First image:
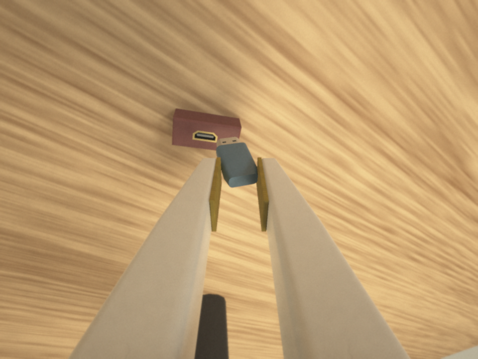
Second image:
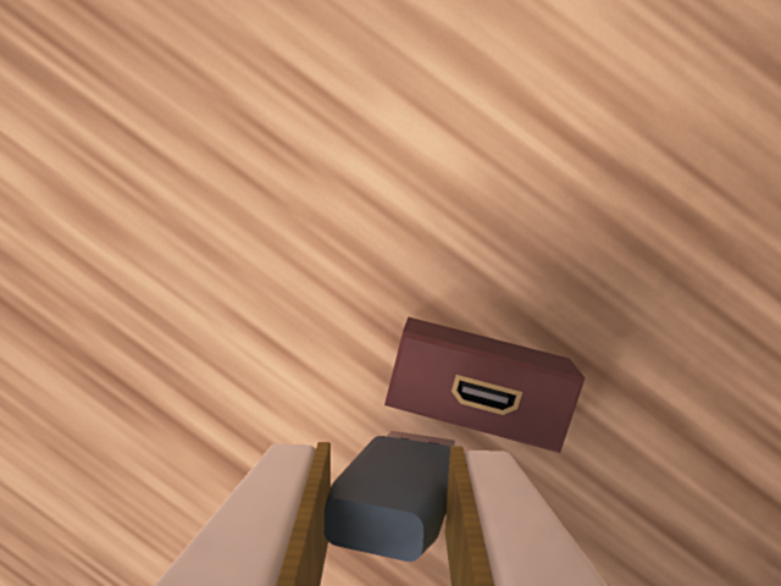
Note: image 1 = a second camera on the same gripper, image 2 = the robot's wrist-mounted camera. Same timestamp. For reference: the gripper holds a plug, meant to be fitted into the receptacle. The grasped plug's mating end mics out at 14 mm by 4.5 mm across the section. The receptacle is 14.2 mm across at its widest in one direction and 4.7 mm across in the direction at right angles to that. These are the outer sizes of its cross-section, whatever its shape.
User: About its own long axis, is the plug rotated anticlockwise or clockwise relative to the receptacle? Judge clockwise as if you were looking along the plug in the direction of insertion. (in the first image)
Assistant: anticlockwise
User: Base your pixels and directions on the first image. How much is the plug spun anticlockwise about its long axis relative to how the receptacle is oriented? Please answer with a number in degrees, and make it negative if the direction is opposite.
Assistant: 11
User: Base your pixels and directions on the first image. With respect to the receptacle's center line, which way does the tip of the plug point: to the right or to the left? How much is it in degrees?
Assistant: left, 9 deg
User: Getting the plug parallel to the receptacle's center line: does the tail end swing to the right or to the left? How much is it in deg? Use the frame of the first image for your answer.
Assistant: left, 9 deg
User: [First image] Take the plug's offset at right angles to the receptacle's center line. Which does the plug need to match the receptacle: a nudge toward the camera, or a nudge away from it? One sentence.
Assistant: It needs a nudge away from the camera.
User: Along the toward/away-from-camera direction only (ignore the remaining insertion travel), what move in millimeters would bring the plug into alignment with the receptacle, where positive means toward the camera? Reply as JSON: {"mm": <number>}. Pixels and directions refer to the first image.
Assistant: {"mm": -5}
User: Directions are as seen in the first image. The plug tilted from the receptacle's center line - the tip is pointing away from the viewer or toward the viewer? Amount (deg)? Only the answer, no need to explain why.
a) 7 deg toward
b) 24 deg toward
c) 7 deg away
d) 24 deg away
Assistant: a
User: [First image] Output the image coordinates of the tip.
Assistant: (227, 140)
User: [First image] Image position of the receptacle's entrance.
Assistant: (205, 136)
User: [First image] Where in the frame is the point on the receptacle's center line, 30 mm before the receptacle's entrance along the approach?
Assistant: (204, 160)
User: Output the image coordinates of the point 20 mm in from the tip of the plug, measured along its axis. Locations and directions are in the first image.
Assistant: (235, 161)
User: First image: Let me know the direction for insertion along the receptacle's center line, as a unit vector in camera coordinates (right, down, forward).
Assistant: [-0.10, -0.60, 0.79]
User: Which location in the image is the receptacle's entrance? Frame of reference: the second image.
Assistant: (485, 396)
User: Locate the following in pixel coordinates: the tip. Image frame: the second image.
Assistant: (422, 445)
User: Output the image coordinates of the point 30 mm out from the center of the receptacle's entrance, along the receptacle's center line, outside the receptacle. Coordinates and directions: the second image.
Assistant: (497, 457)
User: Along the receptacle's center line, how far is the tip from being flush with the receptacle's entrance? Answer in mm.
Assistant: 17 mm
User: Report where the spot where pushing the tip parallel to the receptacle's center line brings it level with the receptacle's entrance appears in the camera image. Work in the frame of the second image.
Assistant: (426, 411)
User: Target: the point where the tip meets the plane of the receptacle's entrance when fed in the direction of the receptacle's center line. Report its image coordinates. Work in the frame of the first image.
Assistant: (226, 128)
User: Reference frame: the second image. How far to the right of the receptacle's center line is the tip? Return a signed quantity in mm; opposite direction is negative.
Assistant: -15
